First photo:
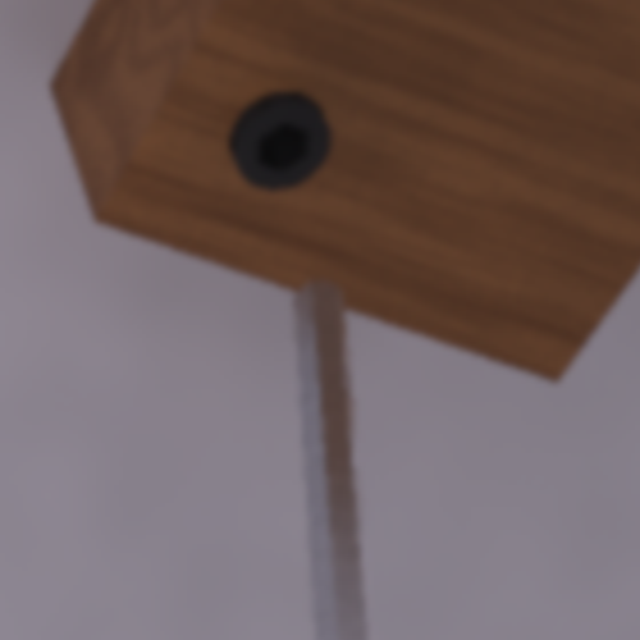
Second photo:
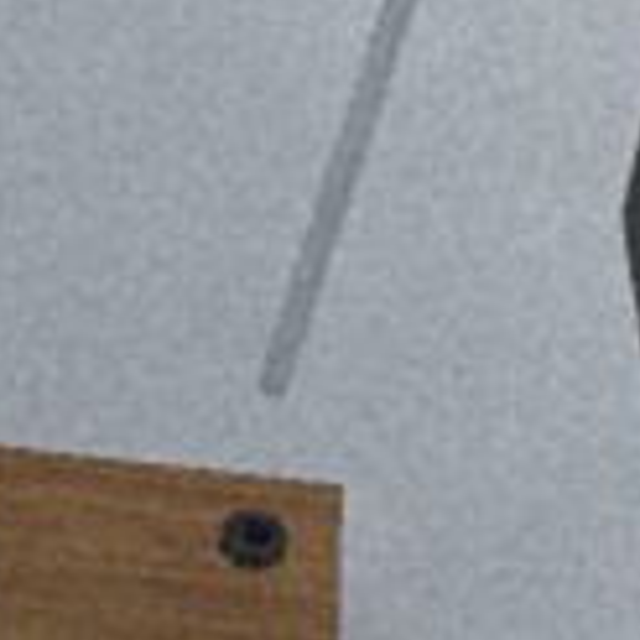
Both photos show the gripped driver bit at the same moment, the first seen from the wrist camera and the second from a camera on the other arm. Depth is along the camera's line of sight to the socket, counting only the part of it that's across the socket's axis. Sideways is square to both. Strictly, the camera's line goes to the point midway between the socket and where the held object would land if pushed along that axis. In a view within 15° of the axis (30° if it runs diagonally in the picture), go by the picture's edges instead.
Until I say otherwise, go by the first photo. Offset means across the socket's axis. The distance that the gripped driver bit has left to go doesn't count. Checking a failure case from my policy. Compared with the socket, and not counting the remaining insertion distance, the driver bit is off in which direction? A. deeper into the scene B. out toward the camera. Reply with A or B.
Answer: A

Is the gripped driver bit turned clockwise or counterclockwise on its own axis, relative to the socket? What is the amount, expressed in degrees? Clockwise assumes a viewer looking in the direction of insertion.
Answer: counterclockwise, 18.7°

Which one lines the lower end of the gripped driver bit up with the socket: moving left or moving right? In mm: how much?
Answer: right, 1.9 mm

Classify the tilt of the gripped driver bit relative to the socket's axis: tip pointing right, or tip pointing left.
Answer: right

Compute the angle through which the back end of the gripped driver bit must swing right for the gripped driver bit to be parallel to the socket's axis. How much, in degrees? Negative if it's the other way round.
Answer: 9.0
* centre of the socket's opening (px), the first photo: [283, 147]
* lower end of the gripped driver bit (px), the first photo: [318, 299]
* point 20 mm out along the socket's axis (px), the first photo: [347, 285]
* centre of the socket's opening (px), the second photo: [254, 533]
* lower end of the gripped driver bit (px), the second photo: [271, 389]
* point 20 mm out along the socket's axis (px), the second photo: [275, 386]
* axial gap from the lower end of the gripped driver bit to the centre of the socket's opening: 17.3 mm
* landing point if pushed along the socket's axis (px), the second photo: [254, 514]
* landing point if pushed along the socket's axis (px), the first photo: [265, 180]
